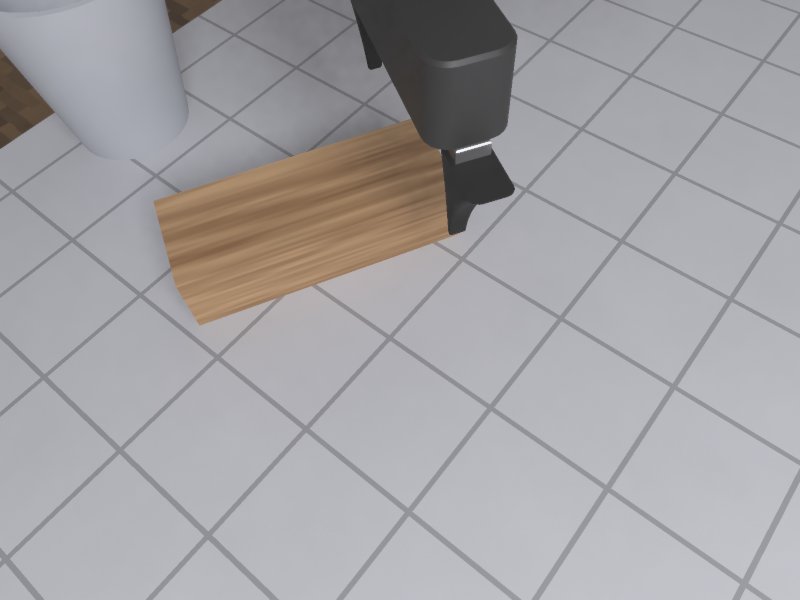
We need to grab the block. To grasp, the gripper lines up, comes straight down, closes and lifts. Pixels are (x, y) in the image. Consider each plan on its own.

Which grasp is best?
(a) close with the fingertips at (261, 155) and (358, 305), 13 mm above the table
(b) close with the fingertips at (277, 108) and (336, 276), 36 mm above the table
(a)

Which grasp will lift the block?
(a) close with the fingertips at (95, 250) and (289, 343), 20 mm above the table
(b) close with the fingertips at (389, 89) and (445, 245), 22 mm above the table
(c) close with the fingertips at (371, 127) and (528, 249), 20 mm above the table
(b)

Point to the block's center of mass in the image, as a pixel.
(312, 217)

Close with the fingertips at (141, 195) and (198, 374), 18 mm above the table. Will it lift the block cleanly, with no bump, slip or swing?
No

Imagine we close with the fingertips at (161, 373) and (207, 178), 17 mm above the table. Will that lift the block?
No.

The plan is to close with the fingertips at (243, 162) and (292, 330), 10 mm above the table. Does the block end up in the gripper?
Yes

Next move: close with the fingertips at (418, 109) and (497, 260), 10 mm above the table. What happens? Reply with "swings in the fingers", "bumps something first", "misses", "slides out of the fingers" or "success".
misses
